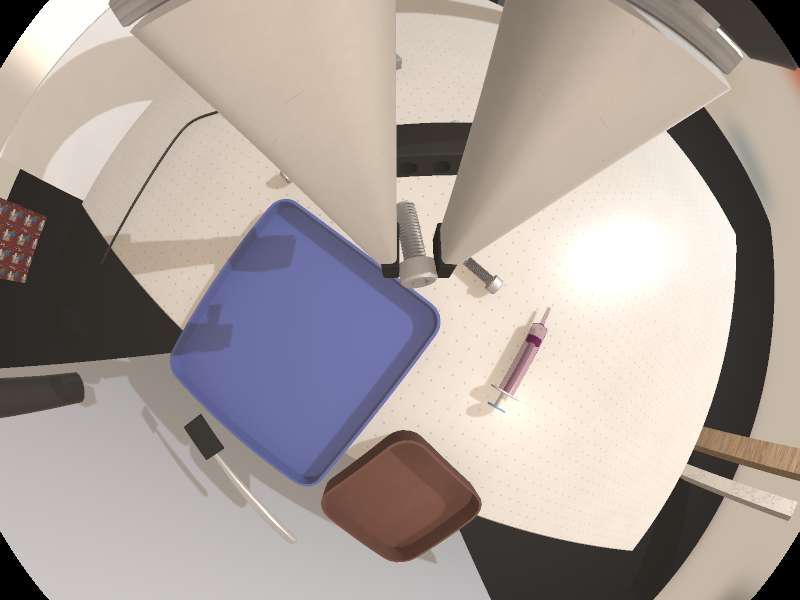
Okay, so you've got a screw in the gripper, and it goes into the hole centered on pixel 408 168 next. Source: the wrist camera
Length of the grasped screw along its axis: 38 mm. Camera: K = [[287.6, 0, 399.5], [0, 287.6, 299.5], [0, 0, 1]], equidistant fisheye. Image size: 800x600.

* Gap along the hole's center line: 29 mm
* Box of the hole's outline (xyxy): [398, 162, 417, 173]
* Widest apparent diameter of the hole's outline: 19 px
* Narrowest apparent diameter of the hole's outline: 11 px
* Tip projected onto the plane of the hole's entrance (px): [403, 158]
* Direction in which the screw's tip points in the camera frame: [-0.16, -0.95, 0.25]
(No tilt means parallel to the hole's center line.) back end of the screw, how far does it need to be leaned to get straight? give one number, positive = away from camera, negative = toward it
+3°
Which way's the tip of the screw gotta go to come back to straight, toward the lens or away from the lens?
Toward
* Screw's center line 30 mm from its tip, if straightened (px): [404, 268]
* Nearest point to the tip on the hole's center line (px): [408, 214]
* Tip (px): [404, 206]
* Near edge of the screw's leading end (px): [404, 200]
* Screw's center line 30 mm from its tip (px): [416, 265]
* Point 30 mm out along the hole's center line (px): [408, 216]
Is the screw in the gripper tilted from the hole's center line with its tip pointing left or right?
Left
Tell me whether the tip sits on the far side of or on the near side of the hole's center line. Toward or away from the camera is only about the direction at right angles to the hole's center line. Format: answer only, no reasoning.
Near side
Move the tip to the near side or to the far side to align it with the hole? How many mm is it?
Far side, 8 mm
